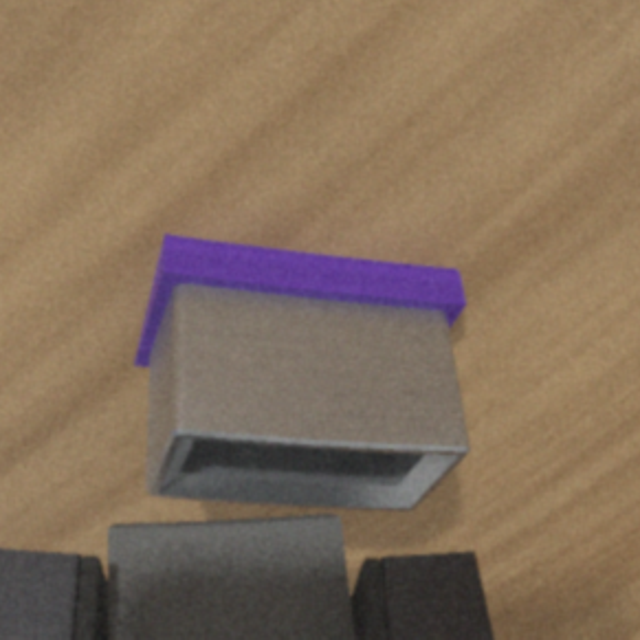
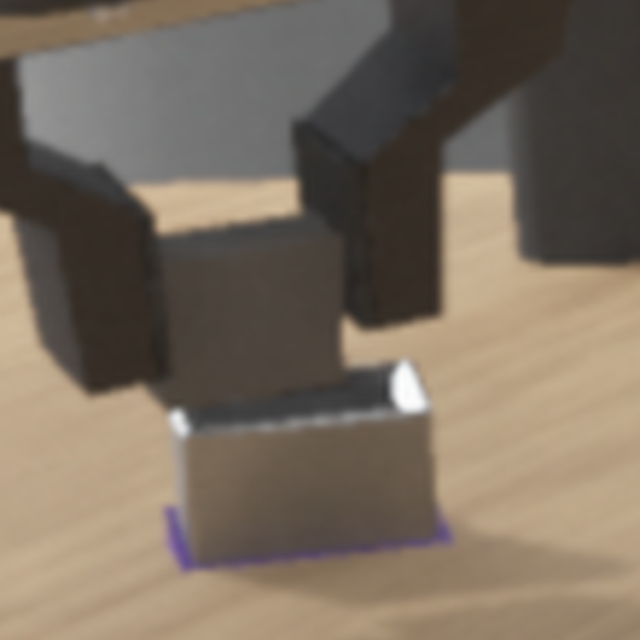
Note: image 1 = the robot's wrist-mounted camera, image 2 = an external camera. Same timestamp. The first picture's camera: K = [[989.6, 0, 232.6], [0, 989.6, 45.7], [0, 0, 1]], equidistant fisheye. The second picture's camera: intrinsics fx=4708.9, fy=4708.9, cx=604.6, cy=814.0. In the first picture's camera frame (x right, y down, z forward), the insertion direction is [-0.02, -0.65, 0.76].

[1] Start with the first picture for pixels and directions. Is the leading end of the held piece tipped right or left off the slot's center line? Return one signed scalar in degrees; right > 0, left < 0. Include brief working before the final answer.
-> Leading end at (224, 531)
10 mm back along its center line: (229, 618)
If it were straight, that would be at (225, 617)
The difference has a component of 3.3 px right
At about 9.78 px/mm, that's 3.3 / 9.78 = 0.3 mm
Its tail end leans asin(0.3 / 10) = 2° that way, so its leading end points left
Answer: -2
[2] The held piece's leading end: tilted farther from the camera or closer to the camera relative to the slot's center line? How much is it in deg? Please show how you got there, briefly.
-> Leading end at (224, 531)
10 mm back along its center line: (229, 618)
If it were straight, that would be at (225, 617)
The difference has a component of 0.7 px farther from the camera
At about 2.64 px/mm, that's 0.7 / 2.64 = 0.3 mm
Its tail end leans asin(0.3 / 10) = 2° that way, so its leading end points closer to the camera
Answer: 2 degrees closer
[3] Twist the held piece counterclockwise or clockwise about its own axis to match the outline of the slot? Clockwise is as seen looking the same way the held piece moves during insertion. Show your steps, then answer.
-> Across its leading end, its midline runs from (119, 534) to (328, 524)
Matched to the slot, that would run from (119, 526) to (323, 532)
So it's rolled about 13° counterclockwise
Answer: clockwise
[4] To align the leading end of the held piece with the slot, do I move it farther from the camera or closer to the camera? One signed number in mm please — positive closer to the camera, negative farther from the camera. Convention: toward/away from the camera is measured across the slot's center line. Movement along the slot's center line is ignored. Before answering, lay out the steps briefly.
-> The first picture: leading end at (224, 531), slot at (306, 478)
The second picture: leading end at (242, 387), slot at (299, 396)
Let g be the gap along the axis, d the offset away from the first picture's camera, and s the offset to the right in the first picture
s ≈ -9.0 mm
In the first picture it looks 5.3 mm out along the axis: 0.91 g + 0.41 d + 0.02 s = 5.3
In the second picture it looks 1.4 mm out along the axis: 0.92 g - 0.37 d + 0.15 s = 1.4
Solving: g = 4.4 mm, d = 3.6 mm
Answer: +3.6
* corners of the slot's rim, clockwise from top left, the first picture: (198, 448), (434, 462), (399, 501), (178, 488)
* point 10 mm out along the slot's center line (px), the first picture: (312, 564)
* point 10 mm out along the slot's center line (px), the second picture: (294, 323)
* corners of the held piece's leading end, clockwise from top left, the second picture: (148, 391), (315, 363), (336, 384), (168, 413)
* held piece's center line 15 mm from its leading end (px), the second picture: (239, 276)
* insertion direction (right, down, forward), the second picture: [0.03, 0.88, 0.48]
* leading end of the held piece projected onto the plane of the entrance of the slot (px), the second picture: (245, 420)
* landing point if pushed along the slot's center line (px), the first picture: (223, 494)
